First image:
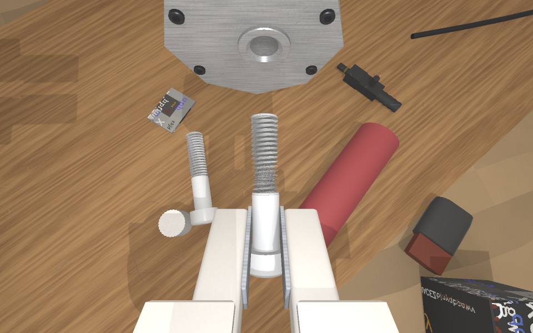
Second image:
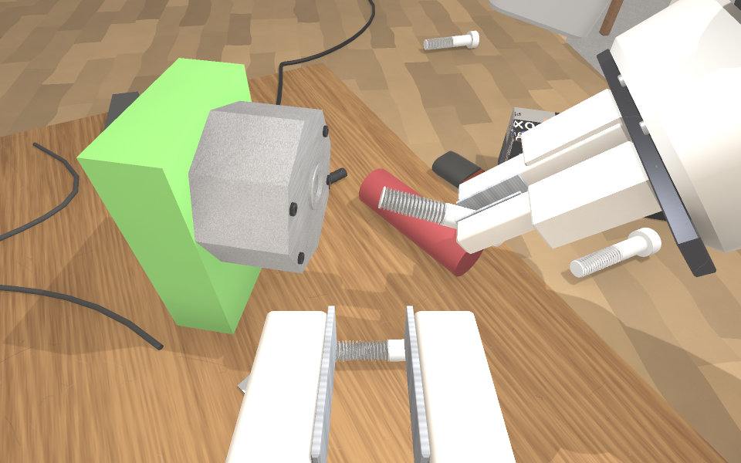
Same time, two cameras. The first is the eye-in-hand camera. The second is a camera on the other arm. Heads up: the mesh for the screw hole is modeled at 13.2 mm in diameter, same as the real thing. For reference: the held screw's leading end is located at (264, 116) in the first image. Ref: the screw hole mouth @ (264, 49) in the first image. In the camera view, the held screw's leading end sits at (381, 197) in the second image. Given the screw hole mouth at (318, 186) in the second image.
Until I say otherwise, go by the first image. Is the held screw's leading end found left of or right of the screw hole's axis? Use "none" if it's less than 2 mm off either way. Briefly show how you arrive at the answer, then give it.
Leading end at (264, 116), screw hole at (264, 49)
Gap along the axis ≈ 32.2 mm
Pushed straight in, it lands at (264, 52)
Its miss has a component of 0.2 px right
Scale that way ≈ 2.16 px/mm
Offset = 0.2 / 2.16 = 0.1 mm
Answer: none
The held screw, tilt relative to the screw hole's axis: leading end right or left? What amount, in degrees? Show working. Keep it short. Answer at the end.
Leading end at (264, 116)
50 mm back along its center line: (266, 233)
If it were straight, that would be at (264, 237)
The difference has a component of 2.1 px right
At about 2.48 px/mm, that's 2.1 / 2.48 = 0.8 mm
Its tail end leans asin(0.8 / 50) = 1° that way, so its leading end points left
Answer: left, 1 degree
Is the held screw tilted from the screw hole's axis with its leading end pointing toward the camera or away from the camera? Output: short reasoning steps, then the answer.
If it were straight, the held screw would be seen about 64° from end-on
It's seen about 76° from end-on
Its tail end leans 76 - 64 = 12° away from the camera, so its leading end points toward the camera
Answer: toward
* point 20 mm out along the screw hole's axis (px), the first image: (264, 88)
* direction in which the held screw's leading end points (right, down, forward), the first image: [-0.02, -1.00, 0.05]
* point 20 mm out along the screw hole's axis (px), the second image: (357, 191)
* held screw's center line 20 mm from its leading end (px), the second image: (419, 207)
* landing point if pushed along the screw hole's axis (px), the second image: (318, 189)
